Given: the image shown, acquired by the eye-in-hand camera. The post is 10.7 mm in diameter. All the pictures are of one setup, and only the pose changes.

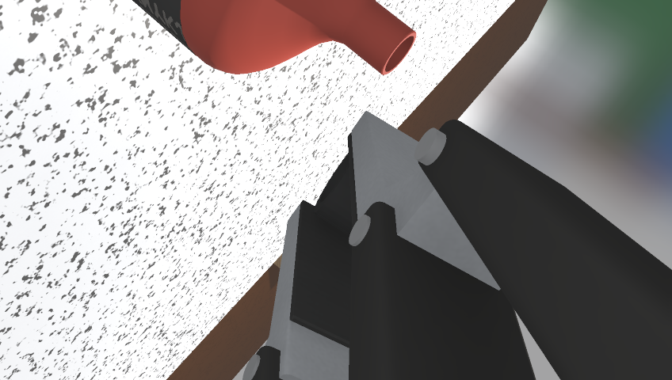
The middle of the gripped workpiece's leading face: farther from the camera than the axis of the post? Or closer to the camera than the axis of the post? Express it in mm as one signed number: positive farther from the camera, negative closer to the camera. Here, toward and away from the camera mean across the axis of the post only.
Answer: 4.4
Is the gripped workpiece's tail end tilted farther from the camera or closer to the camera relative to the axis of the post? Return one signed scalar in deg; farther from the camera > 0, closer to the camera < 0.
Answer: 19
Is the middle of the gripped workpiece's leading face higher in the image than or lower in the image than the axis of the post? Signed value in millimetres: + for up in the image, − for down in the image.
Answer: -27.8

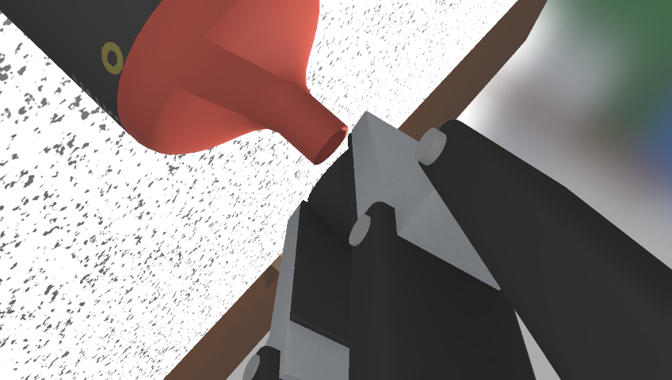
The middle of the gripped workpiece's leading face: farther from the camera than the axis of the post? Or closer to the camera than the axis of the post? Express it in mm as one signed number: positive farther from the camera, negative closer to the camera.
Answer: 4.0
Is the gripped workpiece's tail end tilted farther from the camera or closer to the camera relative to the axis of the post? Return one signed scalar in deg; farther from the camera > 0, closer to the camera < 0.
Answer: 0
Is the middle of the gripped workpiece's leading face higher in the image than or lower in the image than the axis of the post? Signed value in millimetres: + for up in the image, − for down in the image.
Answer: -3.5

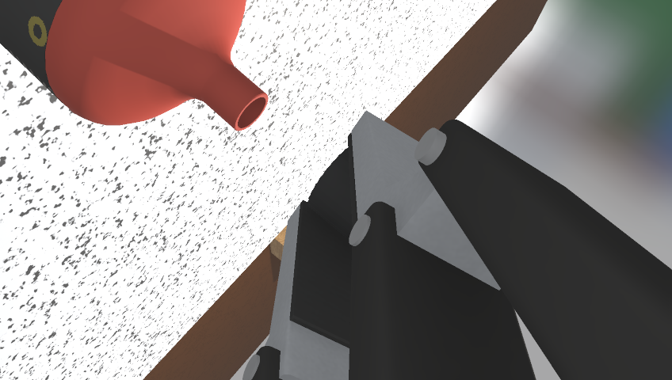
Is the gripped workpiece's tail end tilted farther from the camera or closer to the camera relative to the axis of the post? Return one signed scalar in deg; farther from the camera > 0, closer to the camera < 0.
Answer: -1
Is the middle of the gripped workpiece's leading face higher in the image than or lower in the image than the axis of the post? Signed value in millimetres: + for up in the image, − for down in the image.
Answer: 1.8

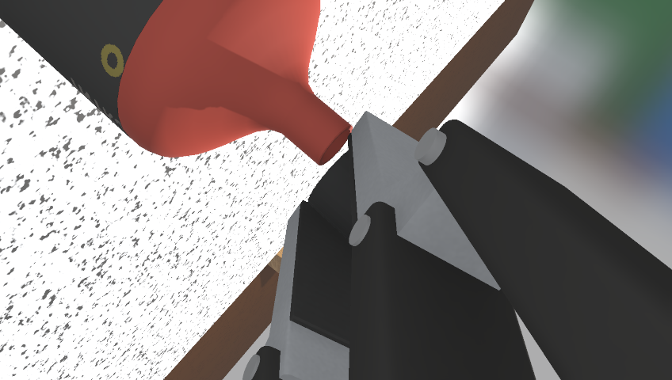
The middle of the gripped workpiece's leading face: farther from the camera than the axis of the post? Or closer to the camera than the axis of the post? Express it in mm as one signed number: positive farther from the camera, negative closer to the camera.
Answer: 5.3
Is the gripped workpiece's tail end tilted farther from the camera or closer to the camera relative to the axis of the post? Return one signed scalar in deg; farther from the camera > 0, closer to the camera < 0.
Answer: 1
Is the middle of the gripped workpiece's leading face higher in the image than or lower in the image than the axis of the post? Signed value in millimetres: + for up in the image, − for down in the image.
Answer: -4.1

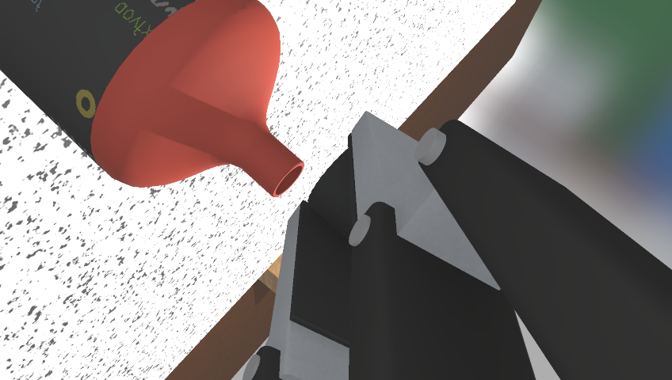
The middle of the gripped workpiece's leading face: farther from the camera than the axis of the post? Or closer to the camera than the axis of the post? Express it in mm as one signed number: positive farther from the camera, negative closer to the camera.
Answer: -6.8
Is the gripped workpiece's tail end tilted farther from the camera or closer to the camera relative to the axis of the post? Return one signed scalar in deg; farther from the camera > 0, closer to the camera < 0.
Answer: 0
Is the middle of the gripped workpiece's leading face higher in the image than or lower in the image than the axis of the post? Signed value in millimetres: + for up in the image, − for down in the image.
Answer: 8.0

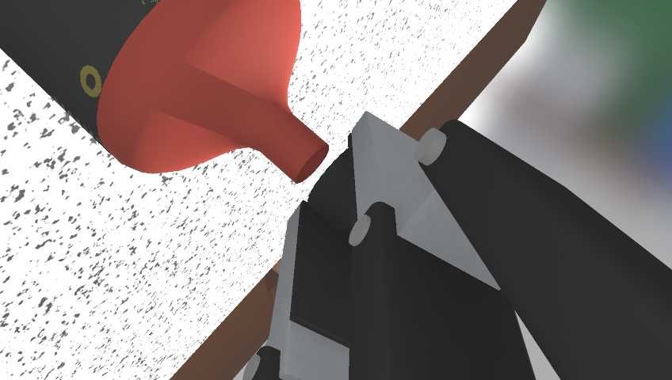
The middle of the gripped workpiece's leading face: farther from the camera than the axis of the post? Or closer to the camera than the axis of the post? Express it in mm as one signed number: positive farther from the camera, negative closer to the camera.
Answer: 4.2
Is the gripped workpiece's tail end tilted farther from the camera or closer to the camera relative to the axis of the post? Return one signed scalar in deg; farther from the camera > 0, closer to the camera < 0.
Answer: -1
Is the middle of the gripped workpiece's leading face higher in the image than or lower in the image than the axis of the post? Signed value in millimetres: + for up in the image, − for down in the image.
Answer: 1.8

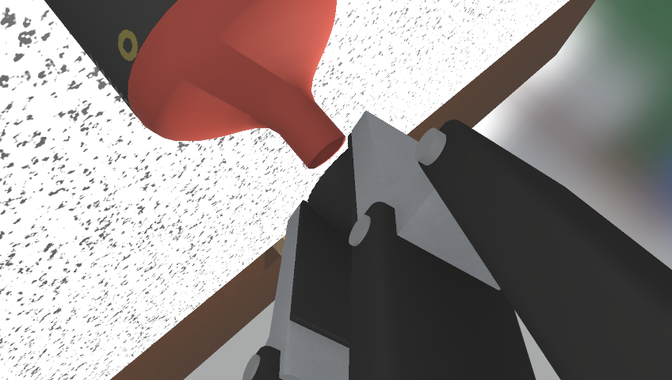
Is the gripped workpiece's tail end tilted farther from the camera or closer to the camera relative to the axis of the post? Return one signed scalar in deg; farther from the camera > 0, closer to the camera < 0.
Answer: 0
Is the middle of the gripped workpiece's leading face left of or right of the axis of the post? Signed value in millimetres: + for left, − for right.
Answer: 1.5

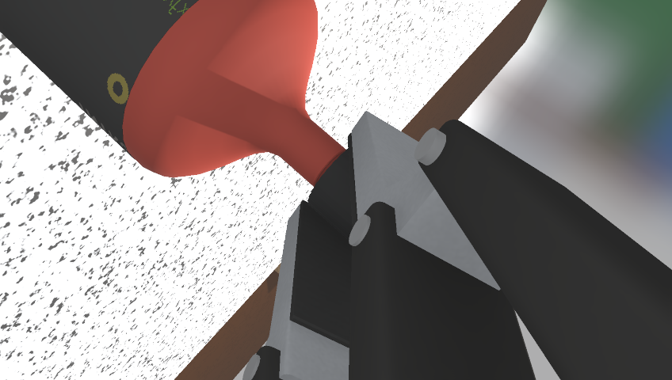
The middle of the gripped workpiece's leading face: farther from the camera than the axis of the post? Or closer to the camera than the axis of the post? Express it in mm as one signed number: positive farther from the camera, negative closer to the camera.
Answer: 0.0
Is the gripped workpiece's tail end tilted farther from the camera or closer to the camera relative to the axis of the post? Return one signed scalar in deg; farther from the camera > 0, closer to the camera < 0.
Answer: 0
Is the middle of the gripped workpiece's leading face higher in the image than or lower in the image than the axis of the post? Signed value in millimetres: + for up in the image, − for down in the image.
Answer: 0.0
